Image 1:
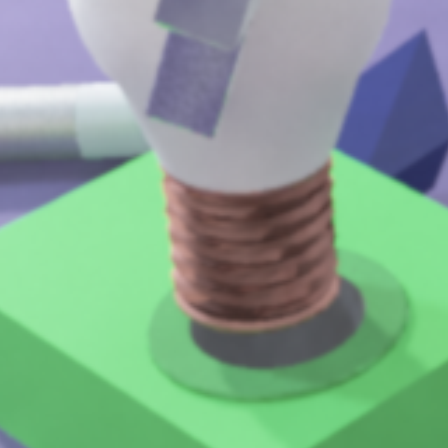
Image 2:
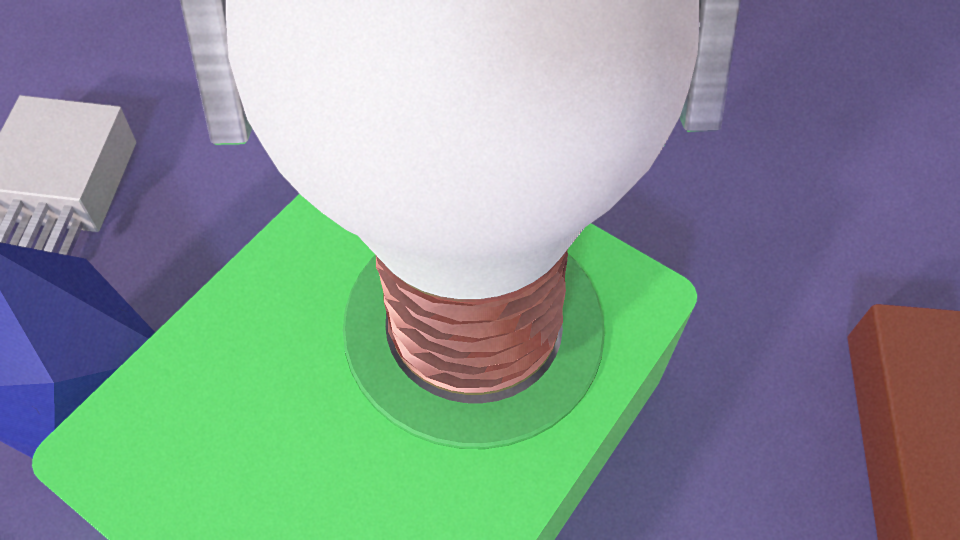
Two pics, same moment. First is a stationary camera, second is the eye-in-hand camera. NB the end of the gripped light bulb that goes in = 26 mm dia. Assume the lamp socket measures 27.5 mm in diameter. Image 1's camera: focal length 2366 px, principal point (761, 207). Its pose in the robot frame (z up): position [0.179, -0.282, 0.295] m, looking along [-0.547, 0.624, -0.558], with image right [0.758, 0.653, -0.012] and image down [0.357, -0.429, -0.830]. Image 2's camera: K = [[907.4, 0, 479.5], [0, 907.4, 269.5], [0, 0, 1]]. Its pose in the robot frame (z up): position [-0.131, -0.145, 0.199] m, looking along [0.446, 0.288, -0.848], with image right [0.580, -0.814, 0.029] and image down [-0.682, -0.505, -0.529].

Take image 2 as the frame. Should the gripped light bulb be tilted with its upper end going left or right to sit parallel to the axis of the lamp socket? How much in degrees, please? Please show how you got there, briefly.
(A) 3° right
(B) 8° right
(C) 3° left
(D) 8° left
Lower end at (475, 322)
50 mm back along its center line: (465, 68)
If it were straight, that would be at (486, 87)
The difference has a component of 22.7 px left
At about 9.7 px/mm, that's 22.7 / 9.7 = 2.3 mm
Its upper end leans asin(2.3 / 50) = 3° that way, so its lower end points right
Final answer: A
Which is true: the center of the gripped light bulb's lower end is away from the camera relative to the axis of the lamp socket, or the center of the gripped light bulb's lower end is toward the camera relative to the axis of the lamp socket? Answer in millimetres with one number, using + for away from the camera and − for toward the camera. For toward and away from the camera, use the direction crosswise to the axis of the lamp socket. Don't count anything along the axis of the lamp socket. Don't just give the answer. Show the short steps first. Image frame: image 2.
Image 2: lower end at (475, 322), lamp socket at (474, 321)
Image 1: lower end at (257, 291), lamp socket at (277, 315)
Let g be the gap along the axis, d the offset away from image 2's camera, and s the offset to the right in image 2
s ≈ 0.1 mm
In image 2 it looks -0.1 mm out along the axis: 0.48 g + 0.88 d = -0.1
In image 1 it looks 4.3 mm out along the axis: 0.81 g - 0.22 d - 0.54 s = 4.3
Solving: g = 4.7 mm, d = -2.7 mm
Final answer: -2.7
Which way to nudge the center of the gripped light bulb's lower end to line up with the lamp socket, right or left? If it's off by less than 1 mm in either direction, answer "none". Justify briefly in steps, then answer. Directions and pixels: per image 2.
Lower end at (475, 322), lamp socket at (474, 321)
Gap along the axis ≈ 4.6 mm
Pushed straight in, it lands at (474, 336)
Its miss has a component of 0.8 px right
Scale that way ≈ 6.49 px/mm
Offset = 0.8 / 6.49 = 0.1 mm
Final answer: none
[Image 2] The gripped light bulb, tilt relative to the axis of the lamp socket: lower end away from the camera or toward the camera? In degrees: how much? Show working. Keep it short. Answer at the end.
Lower end at (475, 322)
50 mm back along its center line: (465, 68)
If it were straight, that would be at (486, 87)
The difference has a component of 18.9 px away from the camera
At about 7.14 px/mm, that's 18.9 / 7.14 = 2.6 mm
Its upper end leans asin(2.6 / 50) = 3° that way, so its lower end points toward the camera
Final answer: 3° toward
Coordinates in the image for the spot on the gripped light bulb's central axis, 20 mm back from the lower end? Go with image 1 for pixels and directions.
(248, 180)
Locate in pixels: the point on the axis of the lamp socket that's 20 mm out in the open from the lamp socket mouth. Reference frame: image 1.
(261, 209)
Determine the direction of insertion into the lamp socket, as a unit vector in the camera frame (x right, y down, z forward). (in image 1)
[0.01, 0.83, 0.56]
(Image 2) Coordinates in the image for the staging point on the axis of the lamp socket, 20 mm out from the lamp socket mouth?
(477, 250)
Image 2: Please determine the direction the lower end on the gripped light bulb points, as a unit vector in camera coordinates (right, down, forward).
[0.02, 0.58, 0.82]
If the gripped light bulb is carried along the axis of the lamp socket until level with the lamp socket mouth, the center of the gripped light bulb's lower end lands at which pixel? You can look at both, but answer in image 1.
(261, 314)
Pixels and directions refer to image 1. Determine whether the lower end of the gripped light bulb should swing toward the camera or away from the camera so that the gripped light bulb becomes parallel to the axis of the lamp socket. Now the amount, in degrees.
1° away
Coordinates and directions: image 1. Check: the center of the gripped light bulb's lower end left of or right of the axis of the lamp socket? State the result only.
left
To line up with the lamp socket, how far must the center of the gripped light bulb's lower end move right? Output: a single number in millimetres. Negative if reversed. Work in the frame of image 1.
2.5
